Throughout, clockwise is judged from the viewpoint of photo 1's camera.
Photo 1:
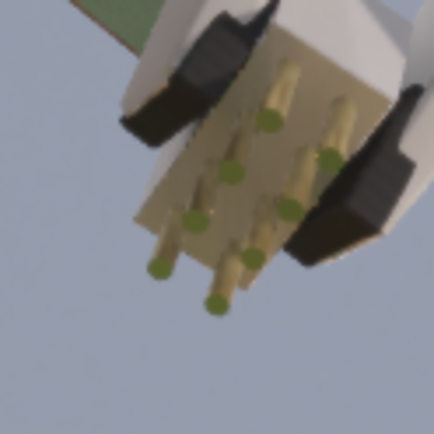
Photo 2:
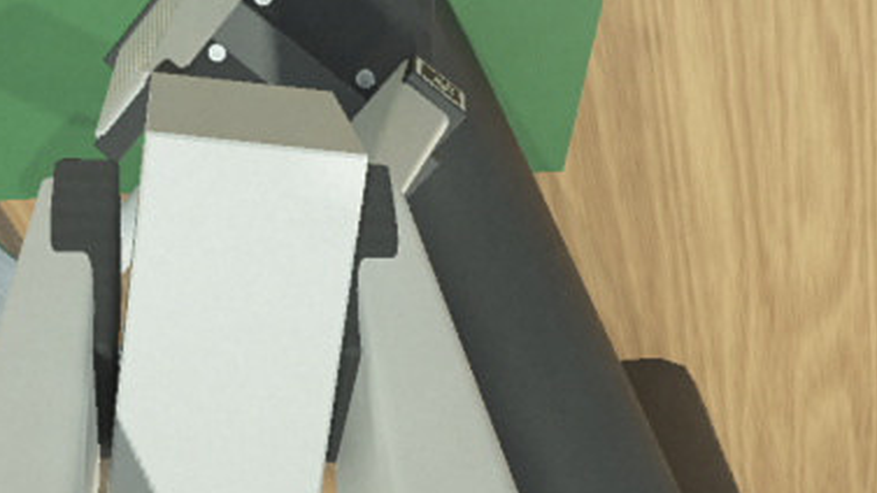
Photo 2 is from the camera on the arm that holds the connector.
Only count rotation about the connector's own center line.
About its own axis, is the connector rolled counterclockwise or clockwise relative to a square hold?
counterclockwise
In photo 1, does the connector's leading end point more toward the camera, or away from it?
toward
